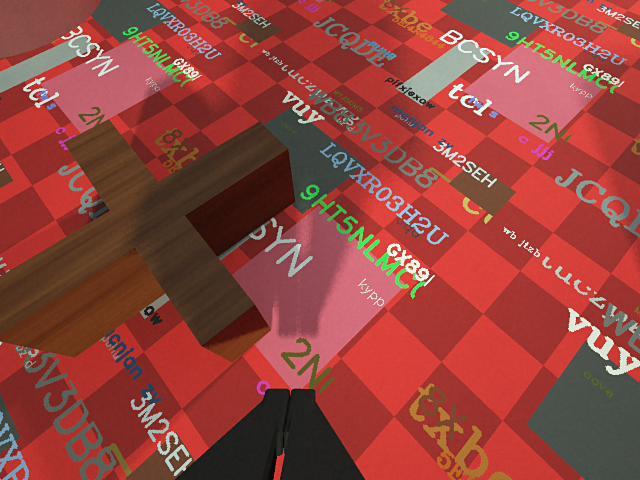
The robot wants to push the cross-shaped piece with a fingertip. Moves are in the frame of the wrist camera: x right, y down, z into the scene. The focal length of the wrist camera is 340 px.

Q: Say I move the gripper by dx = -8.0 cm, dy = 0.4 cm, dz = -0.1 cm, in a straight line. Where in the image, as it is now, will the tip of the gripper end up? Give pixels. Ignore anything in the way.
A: (27, 413)

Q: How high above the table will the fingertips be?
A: 1.4 cm

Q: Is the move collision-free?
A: Yes
